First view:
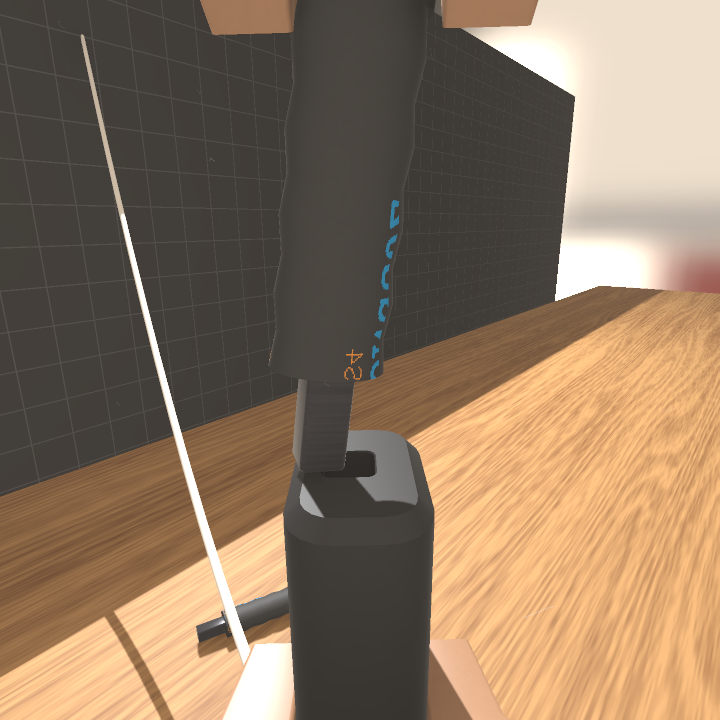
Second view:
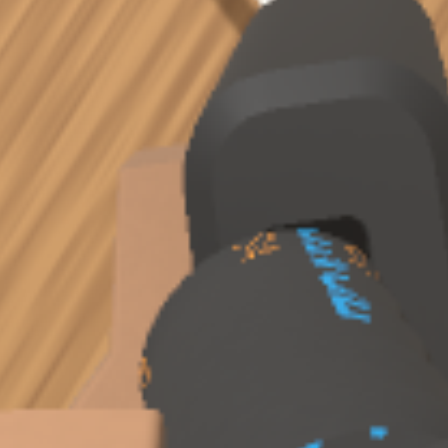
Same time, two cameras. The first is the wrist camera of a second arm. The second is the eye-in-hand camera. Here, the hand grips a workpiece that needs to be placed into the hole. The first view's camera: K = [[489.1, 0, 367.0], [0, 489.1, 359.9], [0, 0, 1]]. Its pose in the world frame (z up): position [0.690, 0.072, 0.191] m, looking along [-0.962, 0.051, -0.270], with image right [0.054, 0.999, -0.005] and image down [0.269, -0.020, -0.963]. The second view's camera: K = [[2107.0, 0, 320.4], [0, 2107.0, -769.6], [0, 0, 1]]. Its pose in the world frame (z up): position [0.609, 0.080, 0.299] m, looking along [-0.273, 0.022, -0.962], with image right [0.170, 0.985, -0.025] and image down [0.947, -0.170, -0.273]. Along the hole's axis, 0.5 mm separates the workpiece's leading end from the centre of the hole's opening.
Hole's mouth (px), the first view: [349, 463]
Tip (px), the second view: [250, 297]
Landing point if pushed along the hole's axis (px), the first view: [317, 464]

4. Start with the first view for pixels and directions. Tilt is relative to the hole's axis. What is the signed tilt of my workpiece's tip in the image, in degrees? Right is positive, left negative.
-7°

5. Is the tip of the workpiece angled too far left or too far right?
Too far left
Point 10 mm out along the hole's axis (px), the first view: [348, 390]

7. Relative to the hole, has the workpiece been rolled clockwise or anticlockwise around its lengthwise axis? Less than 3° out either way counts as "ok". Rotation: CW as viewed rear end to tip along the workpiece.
Anticlockwise

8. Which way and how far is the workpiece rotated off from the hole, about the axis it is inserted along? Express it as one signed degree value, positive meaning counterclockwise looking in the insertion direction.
+18°
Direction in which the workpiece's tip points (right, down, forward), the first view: [-0.12, 0.95, 0.28]
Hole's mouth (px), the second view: [317, 284]
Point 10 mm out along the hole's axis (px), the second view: [313, 325]
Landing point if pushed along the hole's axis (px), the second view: [250, 295]
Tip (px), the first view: [317, 460]
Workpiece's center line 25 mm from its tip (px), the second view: [286, 407]
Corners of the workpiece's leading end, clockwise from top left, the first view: [291, 451], [333, 449], [345, 470], [300, 473]
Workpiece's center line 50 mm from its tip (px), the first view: [364, 8]

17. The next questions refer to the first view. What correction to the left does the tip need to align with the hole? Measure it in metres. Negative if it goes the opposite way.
-0.004

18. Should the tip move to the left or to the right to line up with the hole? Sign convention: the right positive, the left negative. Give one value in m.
0.004
